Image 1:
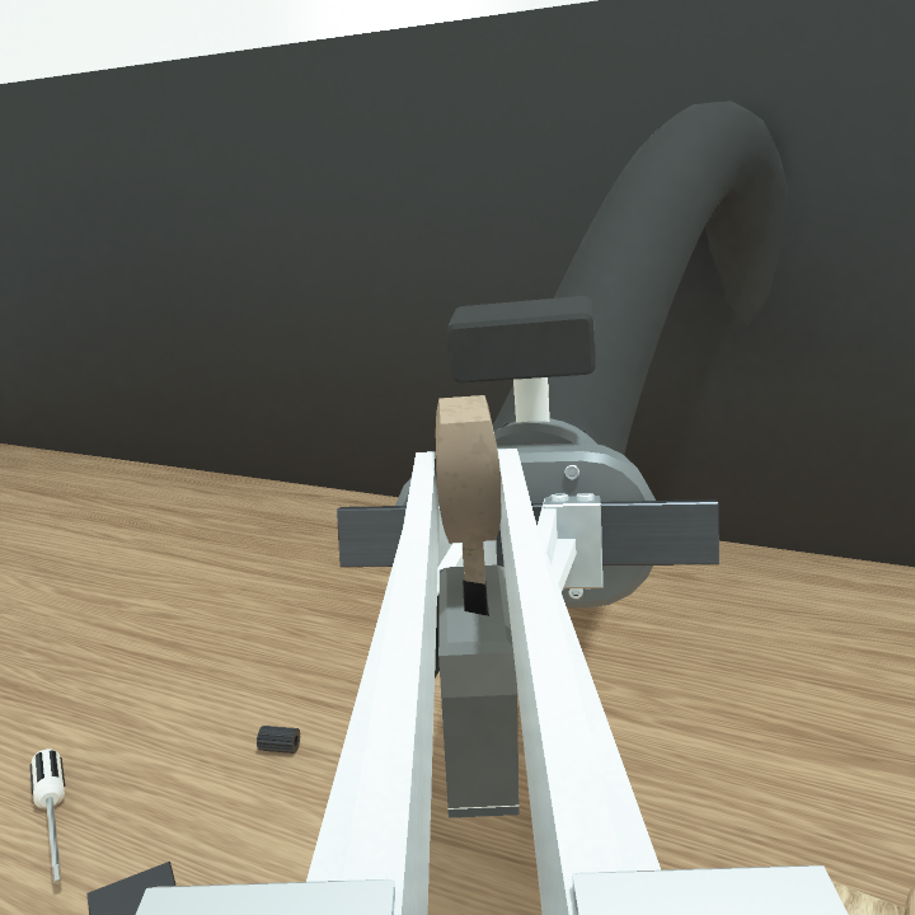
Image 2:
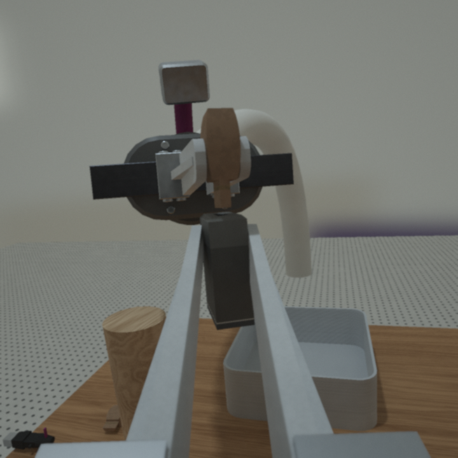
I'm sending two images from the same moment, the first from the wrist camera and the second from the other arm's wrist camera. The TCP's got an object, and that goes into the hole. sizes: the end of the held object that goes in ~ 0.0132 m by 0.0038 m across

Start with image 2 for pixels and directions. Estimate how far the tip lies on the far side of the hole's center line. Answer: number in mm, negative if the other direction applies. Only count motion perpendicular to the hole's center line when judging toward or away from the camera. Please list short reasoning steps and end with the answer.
Image 2: tip at (223, 207), hole at (221, 214)
Image 1: tip at (473, 566), hole at (475, 594)
Let g be the gap along the axis, d the offset away from image 2's camera, and s the offset to the right in image 2
s ≈ 0.9 mm
In image 2 it looks 2.3 mm out along the axis: 1.0 g + 0.06 d = 2.3
In image 1 it looks 5.3 mm out along the axis: 0.84 g - 0.53 d + 0.07 s = 5.3
Solving: g = 2.6 mm, d = -5.7 mm
Answer: -5.7

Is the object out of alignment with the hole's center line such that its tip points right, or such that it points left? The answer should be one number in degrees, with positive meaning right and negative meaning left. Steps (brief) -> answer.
Tip at (223, 207)
30 mm back along its center line: (217, 118)
If it were straight, that would be at (216, 118)
The difference has a component of 1.5 px right
At about 2.97 px/mm, that's 1.5 / 2.97 = 0.5 mm
Its back end leans asin(0.5 / 30) = 1° that way, so its tip points left
Answer: -1

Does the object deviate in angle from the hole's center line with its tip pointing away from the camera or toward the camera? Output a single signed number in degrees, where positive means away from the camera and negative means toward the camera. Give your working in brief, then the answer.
If it were straight, the object would be seen about 88° from end-on
It's seen about 89° from end-on
Its back end leans 89 - 88 = 1° away from the camera, so its tip points toward the camera
Answer: -1

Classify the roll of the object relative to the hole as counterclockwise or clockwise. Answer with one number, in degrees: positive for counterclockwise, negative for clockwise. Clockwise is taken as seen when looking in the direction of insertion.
1
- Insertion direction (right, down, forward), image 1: [0.04, 0.92, 0.38]
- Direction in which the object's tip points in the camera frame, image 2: [0.06, 1.00, 0.06]
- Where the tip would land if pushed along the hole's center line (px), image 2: (223, 215)
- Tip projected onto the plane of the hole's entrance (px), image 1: (473, 578)
